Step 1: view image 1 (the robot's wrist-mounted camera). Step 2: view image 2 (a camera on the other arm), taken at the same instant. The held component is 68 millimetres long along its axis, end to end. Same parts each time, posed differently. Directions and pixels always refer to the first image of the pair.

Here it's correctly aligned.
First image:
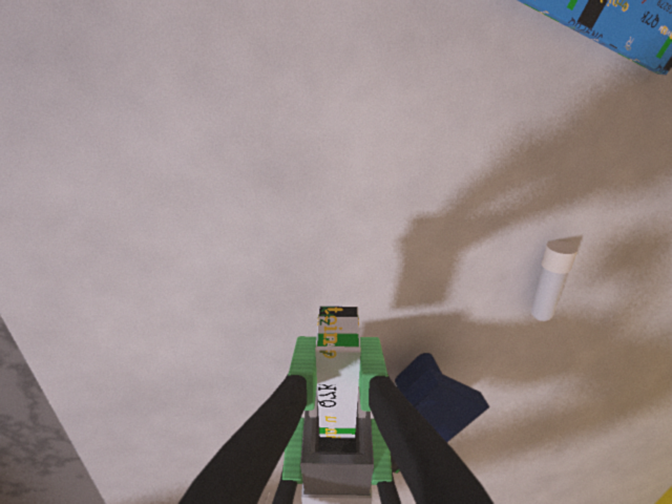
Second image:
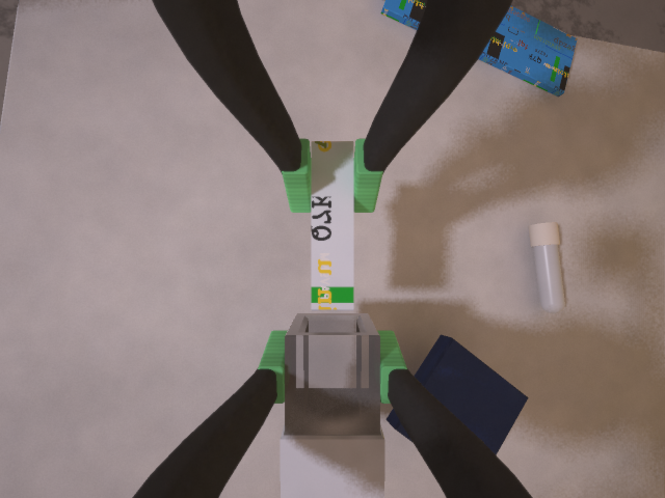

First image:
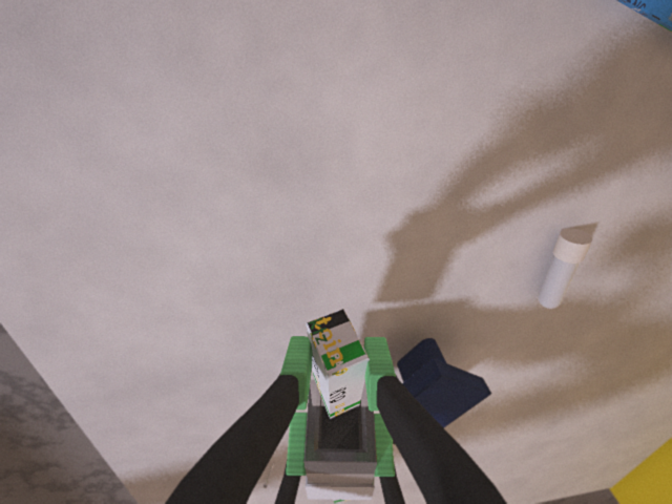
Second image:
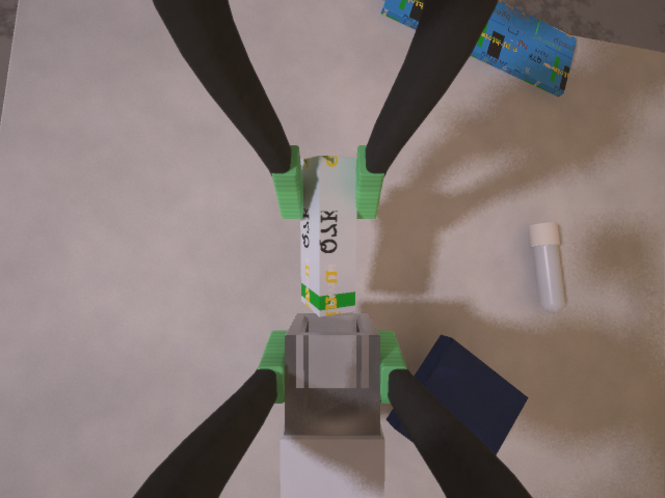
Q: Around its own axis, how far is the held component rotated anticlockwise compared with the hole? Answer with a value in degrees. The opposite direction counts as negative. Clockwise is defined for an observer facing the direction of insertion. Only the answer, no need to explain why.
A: 24
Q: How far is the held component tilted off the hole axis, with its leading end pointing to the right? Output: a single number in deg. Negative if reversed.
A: 0
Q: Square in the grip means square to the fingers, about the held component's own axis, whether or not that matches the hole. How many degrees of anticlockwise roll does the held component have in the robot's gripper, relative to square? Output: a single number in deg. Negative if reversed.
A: 24
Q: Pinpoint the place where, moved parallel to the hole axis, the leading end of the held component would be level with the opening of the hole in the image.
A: [336, 394]
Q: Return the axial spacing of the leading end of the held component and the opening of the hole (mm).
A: 4.7

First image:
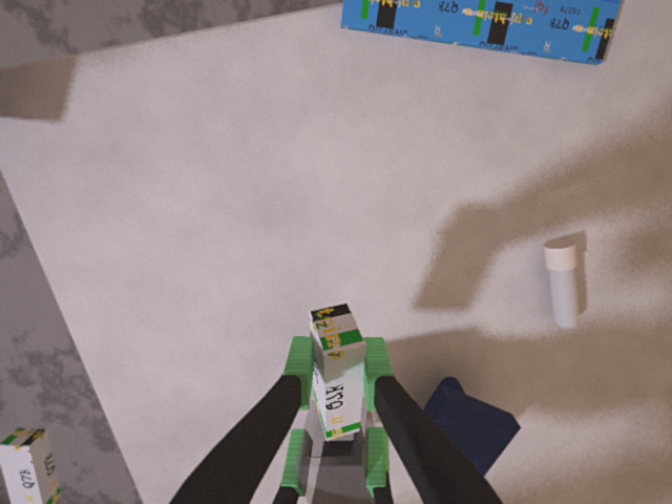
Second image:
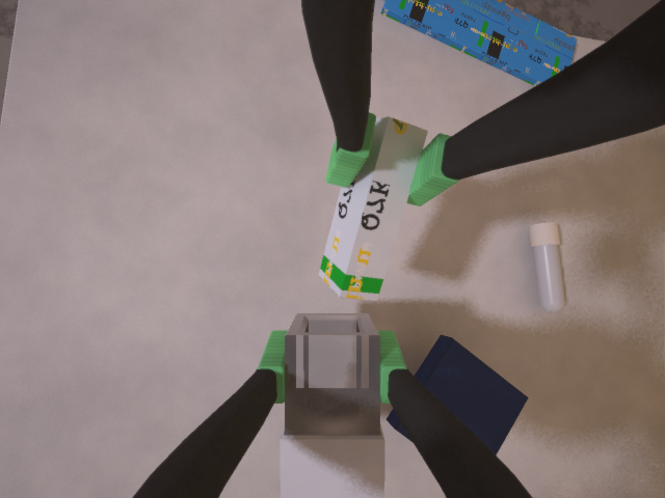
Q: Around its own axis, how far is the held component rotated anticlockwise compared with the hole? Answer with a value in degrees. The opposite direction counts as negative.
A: 24
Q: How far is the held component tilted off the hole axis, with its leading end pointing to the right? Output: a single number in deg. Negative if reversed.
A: -9
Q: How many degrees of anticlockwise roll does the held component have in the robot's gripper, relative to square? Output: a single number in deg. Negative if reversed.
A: 18
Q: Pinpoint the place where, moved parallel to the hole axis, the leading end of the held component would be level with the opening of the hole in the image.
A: [342, 435]
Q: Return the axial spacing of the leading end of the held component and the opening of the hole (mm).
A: 15.6

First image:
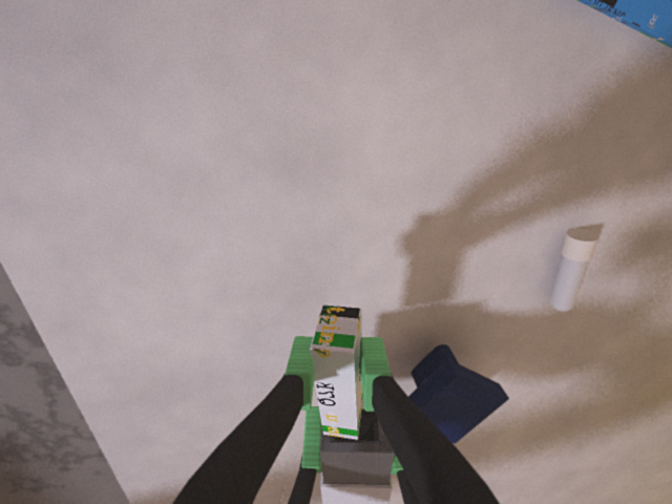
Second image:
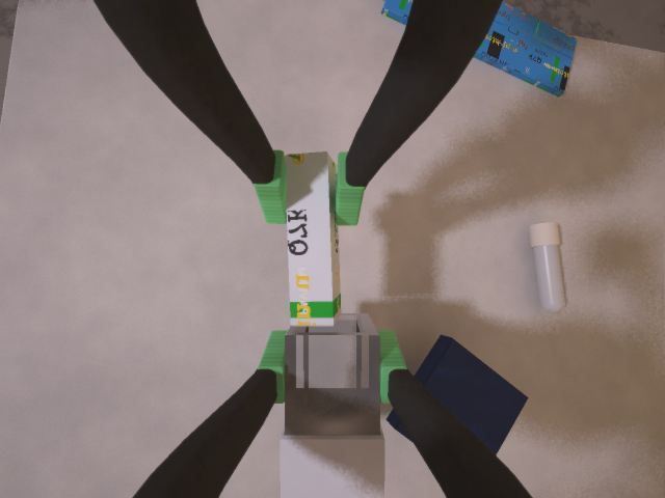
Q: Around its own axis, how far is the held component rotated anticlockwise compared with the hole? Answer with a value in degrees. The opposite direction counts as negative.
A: -9
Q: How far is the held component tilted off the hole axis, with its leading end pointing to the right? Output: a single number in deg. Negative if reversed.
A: 2
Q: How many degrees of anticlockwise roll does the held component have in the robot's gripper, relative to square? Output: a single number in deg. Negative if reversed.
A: -9
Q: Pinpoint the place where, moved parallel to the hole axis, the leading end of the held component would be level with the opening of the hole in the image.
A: [344, 416]
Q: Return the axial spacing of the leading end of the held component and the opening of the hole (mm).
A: 2.0
